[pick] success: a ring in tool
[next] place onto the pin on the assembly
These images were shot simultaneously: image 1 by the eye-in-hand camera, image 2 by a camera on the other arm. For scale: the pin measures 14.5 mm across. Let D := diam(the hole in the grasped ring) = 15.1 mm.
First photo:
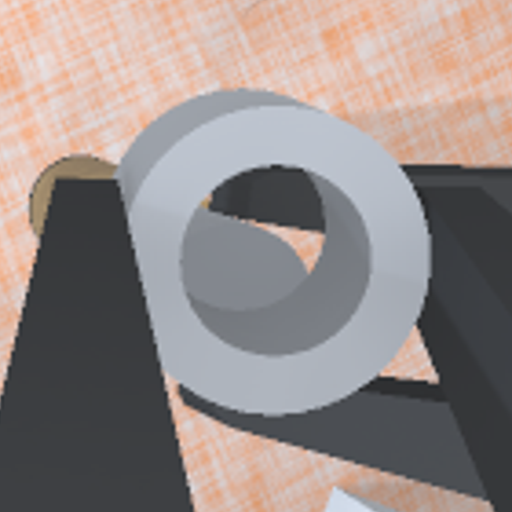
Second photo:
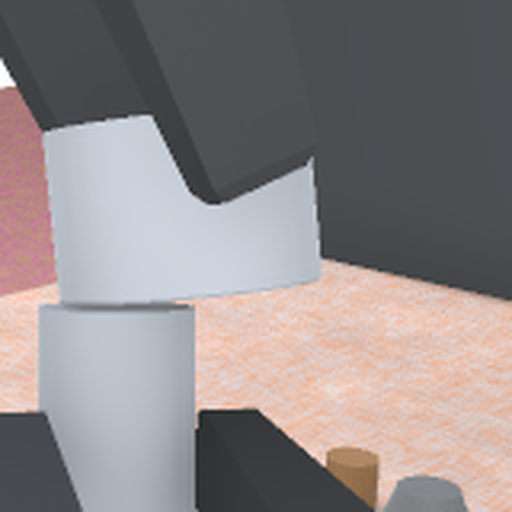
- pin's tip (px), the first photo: (234, 305)
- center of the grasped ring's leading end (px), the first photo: (240, 225)
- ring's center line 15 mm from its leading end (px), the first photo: (273, 258)
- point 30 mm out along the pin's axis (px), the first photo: (319, 358)
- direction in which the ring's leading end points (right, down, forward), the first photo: [-0.04, -0.06, 1.00]
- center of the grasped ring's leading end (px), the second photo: (188, 290)
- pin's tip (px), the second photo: (116, 306)
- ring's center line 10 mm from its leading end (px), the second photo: (178, 184)
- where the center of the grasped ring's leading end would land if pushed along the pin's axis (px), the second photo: (188, 304)
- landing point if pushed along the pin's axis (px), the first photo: (237, 224)
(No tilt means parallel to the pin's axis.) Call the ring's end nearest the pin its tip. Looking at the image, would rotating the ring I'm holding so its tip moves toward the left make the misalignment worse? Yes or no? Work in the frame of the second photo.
No
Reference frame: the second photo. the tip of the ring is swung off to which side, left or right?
right
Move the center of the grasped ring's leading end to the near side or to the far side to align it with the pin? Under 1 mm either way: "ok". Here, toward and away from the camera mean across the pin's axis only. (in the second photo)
near side
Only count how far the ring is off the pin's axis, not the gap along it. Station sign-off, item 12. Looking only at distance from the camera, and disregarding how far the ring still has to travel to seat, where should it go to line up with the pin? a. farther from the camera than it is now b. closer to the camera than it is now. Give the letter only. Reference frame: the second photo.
b
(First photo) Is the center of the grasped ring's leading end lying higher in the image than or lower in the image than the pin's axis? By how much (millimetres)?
higher, 7.1 mm
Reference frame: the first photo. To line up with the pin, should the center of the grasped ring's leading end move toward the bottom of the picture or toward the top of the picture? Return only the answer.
down
